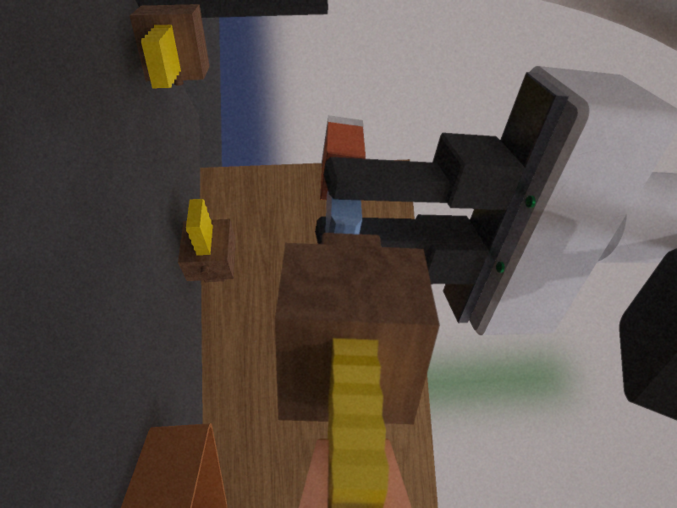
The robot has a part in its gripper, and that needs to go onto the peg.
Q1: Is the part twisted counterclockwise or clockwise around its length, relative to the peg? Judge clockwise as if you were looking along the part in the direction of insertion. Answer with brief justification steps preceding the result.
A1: Across its leading end, its midline runs from (320, 263) to (376, 265)
Matched to the peg, that would run from (321, 261) to (375, 267)
So it's rolled about 5° counterclockwise
Answer: Counterclockwise

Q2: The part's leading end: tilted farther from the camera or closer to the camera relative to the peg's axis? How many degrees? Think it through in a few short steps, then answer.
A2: If it were straight, the part would be seen about 40° from end-on
It's seen about 40° from end-on
Its rear end leans 40 - 40 = 0°
Answer: 0°

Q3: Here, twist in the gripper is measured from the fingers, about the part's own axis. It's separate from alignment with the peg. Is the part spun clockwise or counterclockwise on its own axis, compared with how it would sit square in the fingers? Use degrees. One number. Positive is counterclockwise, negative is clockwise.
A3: -3

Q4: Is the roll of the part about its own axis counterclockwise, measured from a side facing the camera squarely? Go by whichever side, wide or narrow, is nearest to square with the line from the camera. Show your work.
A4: Across its leading end, its midline runs from (320, 263) to (376, 265)
Square to the camera, that would run from (320, 265) to (376, 263)
So it's rolled about 5° clockwise
Answer: No

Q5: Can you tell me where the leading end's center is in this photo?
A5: (348, 264)

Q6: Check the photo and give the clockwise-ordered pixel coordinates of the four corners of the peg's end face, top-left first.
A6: (335, 223), (356, 225), (349, 257), (330, 255)

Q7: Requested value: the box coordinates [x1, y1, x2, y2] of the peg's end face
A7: [330, 223, 356, 257]

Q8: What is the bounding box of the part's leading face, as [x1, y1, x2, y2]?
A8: [319, 231, 380, 294]

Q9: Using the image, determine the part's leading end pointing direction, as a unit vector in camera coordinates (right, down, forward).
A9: [0.00, -0.62, 0.78]

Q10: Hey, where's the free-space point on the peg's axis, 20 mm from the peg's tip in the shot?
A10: (343, 276)

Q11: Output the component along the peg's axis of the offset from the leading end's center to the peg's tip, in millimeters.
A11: 13.6 mm

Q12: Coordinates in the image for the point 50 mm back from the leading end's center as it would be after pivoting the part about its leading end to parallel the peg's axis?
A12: (351, 381)

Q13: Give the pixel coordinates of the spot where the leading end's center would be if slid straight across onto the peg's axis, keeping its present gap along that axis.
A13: (343, 264)

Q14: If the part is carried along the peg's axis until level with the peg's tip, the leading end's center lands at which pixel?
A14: (348, 241)
